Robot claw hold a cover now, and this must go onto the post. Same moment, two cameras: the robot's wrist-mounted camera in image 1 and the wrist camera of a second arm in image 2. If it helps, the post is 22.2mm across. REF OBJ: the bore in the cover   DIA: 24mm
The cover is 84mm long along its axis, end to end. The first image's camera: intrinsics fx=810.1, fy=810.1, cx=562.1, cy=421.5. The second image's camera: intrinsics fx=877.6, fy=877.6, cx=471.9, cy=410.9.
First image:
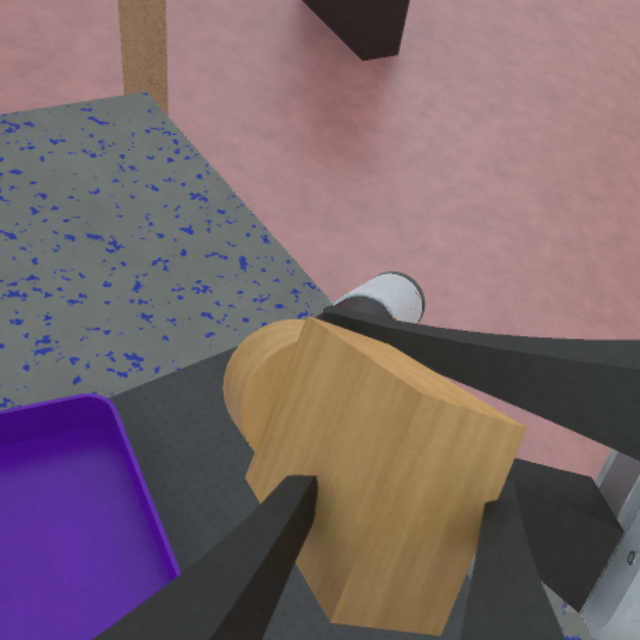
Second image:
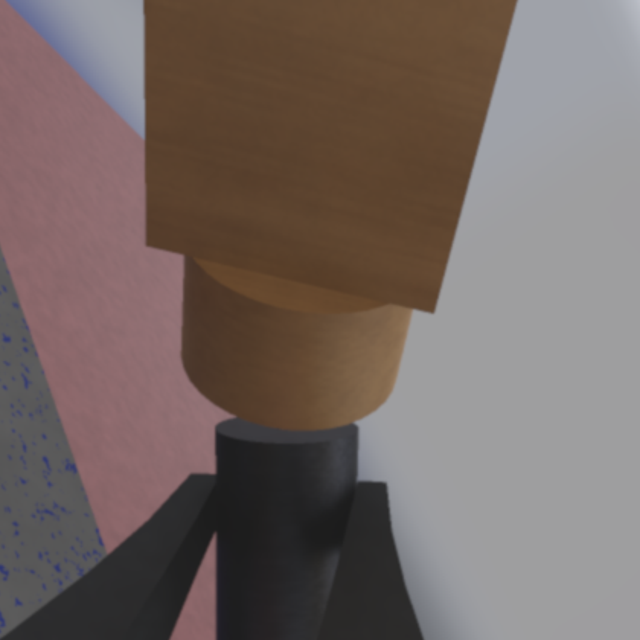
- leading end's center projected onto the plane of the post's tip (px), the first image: [307, 374]
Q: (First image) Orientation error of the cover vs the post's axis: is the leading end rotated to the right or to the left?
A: left
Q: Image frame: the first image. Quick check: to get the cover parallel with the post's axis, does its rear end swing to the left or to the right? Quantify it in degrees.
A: 31° left
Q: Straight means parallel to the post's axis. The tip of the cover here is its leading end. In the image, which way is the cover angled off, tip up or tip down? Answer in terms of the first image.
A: Tip up
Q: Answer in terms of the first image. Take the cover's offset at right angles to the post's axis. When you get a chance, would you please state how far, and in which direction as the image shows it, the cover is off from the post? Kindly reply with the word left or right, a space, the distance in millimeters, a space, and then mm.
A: right 0.7 mm
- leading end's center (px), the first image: [294, 385]
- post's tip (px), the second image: [288, 427]
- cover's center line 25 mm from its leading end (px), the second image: [311, 217]
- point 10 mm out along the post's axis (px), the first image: [293, 385]
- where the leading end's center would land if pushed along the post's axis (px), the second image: [291, 427]
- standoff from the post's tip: 11.0 mm
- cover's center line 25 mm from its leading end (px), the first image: [324, 415]
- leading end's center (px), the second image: [292, 358]
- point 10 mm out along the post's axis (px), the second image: [289, 364]
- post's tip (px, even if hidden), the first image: [305, 375]
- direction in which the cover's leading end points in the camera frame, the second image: [-0.24, 0.73, 0.64]
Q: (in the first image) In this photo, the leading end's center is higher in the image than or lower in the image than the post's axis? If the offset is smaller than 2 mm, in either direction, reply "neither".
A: neither
